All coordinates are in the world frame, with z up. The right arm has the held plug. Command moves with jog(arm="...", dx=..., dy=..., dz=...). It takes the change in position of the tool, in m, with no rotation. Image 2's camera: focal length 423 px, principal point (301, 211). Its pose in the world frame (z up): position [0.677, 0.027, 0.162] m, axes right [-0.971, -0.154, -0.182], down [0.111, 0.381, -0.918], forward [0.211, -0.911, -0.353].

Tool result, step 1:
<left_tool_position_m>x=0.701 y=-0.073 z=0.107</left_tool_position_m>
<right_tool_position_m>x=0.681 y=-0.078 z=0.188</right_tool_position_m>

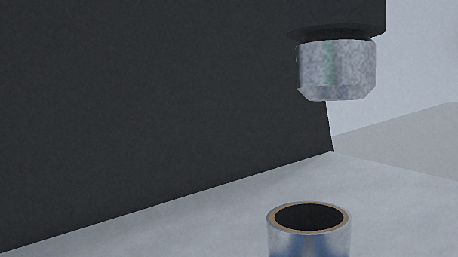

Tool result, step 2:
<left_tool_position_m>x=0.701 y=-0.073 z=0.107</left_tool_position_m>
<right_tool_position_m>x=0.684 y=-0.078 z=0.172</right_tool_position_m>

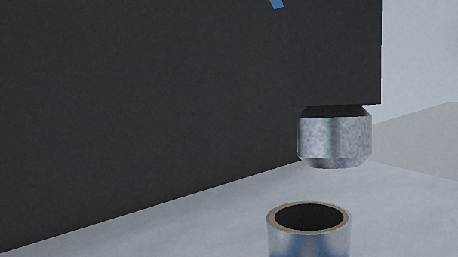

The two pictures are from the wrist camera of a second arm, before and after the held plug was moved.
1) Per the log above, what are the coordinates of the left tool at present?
x=0.701 y=-0.073 z=0.107

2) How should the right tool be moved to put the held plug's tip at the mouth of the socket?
jog(arm="right", dx=0.009, dy=-0.002, dz=-0.013)

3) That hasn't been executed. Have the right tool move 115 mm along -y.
jog(arm="right", dx=0.000, dy=-0.115, dz=0.000)
